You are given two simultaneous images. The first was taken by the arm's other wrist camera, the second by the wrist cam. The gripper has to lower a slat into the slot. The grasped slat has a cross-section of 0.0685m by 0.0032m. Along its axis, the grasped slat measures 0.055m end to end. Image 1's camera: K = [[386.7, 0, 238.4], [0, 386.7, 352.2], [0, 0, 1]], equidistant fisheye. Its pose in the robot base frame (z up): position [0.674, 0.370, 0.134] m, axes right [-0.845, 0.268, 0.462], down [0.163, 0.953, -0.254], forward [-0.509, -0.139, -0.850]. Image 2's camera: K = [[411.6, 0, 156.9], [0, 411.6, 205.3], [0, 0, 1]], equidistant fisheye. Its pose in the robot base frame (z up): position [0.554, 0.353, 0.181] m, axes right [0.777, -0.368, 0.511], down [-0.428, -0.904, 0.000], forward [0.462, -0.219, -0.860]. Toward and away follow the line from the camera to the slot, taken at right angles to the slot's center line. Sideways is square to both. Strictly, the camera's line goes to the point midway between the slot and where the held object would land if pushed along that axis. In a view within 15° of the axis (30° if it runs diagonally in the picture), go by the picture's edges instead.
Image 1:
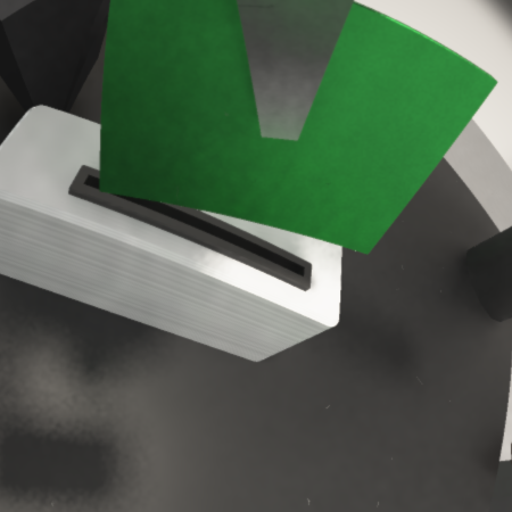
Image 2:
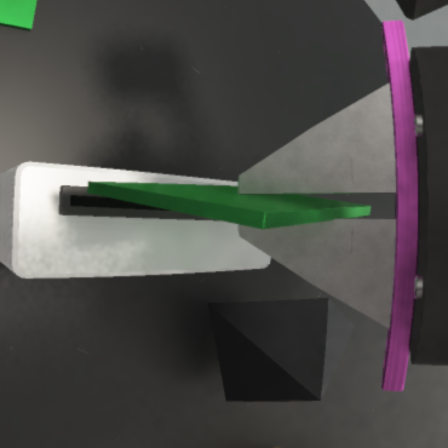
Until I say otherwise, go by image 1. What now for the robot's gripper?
Tilt the slat's rear end 16° to the right and 3° nearer to the camera, pivoting on its leading end. Twist it 3° clockwise, as seen from its rear end. Move the slat 0.61 cm to the left and 0.36 cm further from the camera. Then guide it straight in.
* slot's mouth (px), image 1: [202, 225]
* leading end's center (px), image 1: [241, 215]
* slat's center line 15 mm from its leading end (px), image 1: [259, 167]
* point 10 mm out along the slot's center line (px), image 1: [217, 205]
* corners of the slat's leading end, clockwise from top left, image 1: [103, 184], [365, 246], [367, 255], [99, 192]
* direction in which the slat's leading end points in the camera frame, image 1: [-0.26, 0.44, 0.86]
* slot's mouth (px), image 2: [160, 205]
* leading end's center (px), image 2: [173, 188]
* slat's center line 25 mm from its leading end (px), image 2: [236, 198]
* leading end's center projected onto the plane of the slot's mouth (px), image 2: [149, 189]
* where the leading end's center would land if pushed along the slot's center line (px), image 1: [213, 246]

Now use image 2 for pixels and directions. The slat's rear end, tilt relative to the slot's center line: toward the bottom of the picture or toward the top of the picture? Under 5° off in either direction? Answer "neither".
down

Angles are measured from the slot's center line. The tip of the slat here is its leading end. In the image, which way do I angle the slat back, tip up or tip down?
Tip down
